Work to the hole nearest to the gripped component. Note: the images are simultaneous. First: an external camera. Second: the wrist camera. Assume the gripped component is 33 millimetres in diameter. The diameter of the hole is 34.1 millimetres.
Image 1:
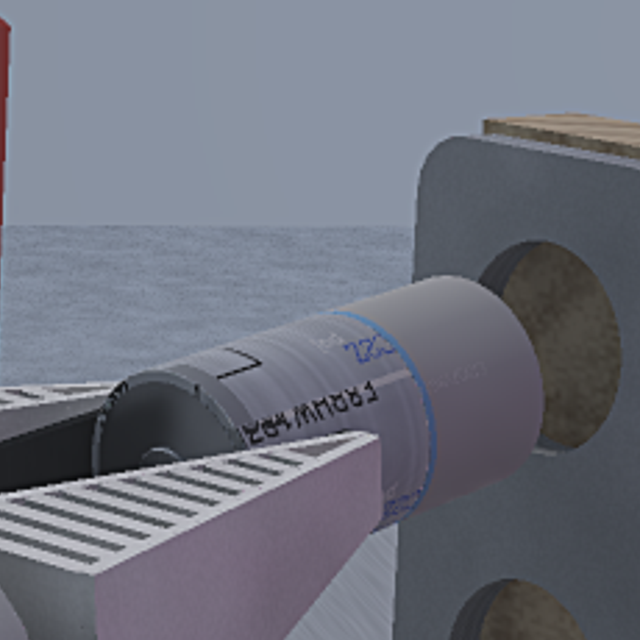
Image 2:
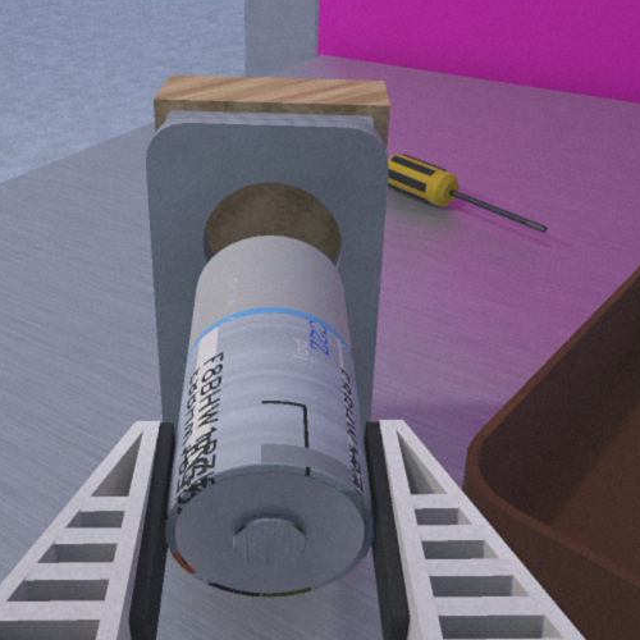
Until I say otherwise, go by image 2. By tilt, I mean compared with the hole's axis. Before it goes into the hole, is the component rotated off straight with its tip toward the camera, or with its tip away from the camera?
It's rotated with its tip toward the camera.
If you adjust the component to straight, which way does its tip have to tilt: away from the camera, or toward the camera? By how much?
Away from the camera, 6.2 degrees
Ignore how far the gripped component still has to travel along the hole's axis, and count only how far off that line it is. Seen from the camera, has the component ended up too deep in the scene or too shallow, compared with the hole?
Too deep
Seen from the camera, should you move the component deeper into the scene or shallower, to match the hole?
Shallower
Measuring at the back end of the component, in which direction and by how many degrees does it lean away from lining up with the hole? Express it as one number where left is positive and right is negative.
-4.7°
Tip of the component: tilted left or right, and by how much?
Left by 4.7°
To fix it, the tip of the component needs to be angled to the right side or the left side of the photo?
It needs to be angled to the right side.
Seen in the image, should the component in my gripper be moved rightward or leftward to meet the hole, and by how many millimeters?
Leftward, 1 mm
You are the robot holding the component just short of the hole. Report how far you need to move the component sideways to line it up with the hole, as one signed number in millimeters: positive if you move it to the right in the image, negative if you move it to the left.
-1 mm
